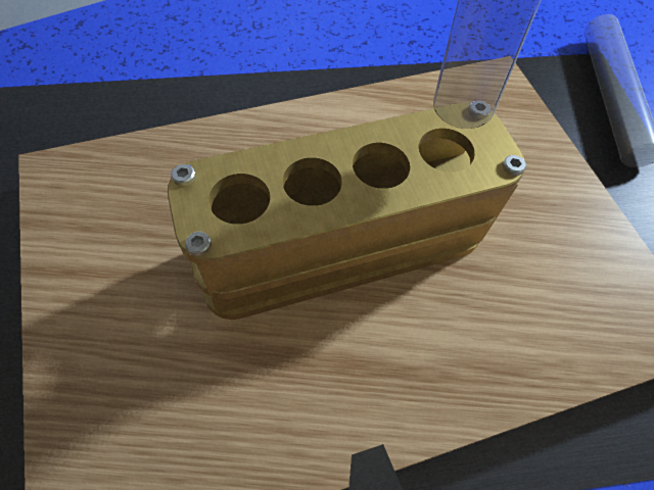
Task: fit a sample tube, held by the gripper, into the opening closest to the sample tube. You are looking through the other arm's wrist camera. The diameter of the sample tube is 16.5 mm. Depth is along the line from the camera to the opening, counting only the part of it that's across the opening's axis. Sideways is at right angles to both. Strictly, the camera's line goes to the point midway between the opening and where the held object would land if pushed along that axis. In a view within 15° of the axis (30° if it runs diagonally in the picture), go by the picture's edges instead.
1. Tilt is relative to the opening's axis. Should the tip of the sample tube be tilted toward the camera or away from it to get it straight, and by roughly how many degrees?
Toward the camera, 3°
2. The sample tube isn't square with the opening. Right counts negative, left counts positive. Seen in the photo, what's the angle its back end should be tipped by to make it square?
-2°
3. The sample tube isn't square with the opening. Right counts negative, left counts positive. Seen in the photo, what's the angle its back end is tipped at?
2°
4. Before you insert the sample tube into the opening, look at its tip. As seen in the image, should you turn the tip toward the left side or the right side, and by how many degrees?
The left side, 2 degrees
